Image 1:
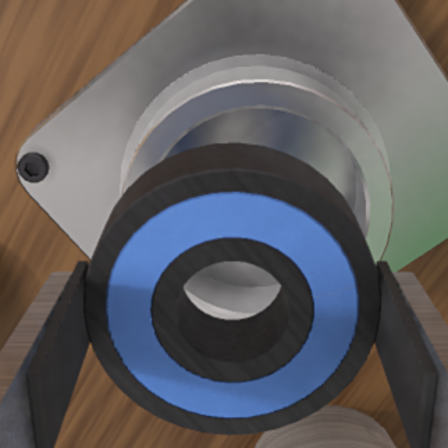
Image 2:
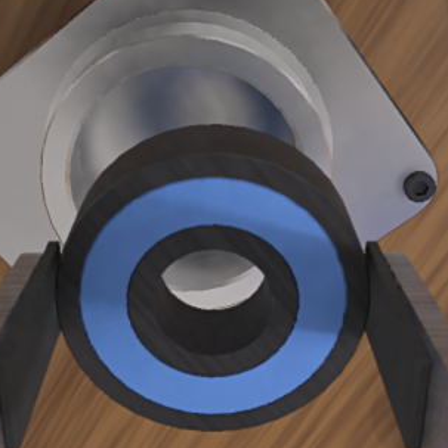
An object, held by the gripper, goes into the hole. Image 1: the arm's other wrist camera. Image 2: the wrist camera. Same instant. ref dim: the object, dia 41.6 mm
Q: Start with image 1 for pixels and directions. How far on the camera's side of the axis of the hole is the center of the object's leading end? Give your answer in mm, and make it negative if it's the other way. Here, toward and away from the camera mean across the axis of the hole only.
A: 2
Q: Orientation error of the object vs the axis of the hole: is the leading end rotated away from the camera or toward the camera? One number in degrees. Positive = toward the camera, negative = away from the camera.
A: 0
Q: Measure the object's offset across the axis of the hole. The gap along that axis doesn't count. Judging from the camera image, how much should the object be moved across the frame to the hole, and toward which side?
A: 5 mm toward the right
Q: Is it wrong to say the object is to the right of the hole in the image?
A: Yes
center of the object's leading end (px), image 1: (232, 274)
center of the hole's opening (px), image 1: (257, 218)
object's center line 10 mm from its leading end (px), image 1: (232, 303)
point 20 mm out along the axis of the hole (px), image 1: (260, 260)
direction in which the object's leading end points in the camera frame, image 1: [0.00, -0.42, 0.91]
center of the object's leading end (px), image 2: (213, 262)
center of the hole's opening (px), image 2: (186, 183)
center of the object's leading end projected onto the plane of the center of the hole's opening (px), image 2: (213, 193)
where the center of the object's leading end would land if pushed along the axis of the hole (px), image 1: (232, 209)
